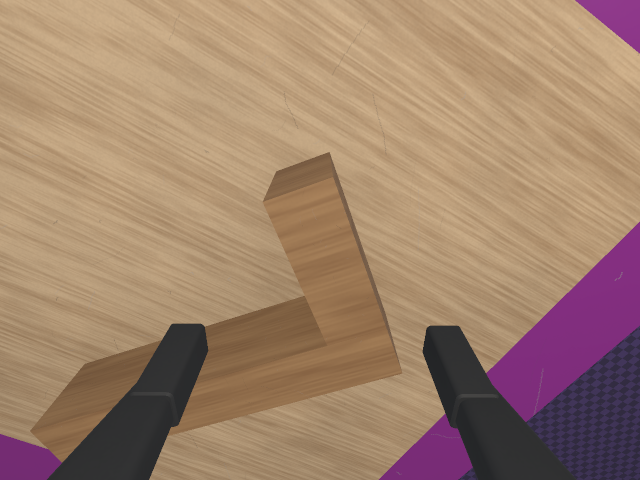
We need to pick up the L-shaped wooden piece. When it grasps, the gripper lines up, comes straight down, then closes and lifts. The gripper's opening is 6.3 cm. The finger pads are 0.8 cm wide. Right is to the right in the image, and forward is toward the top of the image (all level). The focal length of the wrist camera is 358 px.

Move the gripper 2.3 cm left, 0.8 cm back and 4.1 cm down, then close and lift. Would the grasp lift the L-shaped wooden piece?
No

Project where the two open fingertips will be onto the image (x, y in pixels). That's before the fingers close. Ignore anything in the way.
[182, 287] and [338, 288]

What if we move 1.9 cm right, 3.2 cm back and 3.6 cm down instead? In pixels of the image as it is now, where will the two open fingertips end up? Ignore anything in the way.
[288, 342] and [438, 343]

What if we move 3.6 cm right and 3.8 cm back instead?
[330, 428] and [518, 429]

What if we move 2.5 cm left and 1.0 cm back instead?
[128, 363] and [337, 365]

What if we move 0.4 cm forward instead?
[205, 326] and [425, 327]
